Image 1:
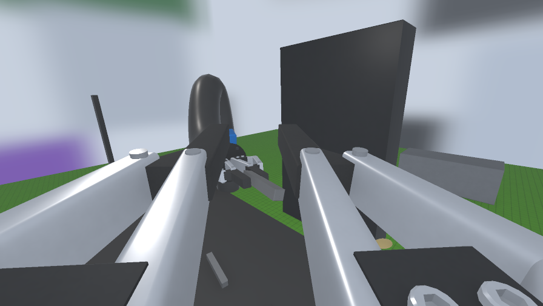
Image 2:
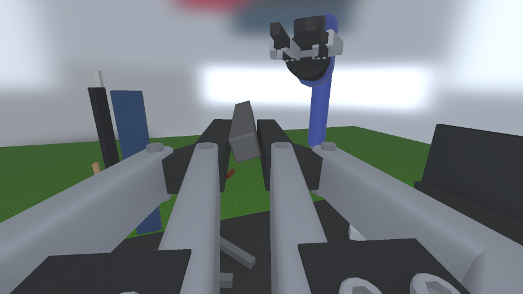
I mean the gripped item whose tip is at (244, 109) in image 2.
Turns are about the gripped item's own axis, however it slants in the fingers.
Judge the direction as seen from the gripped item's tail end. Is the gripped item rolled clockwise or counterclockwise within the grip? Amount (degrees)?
counterclockwise, 16°

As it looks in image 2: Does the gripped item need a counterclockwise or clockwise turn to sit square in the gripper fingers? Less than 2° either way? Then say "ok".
clockwise

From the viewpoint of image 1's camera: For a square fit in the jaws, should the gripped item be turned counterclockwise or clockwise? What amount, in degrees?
counterclockwise, 16°
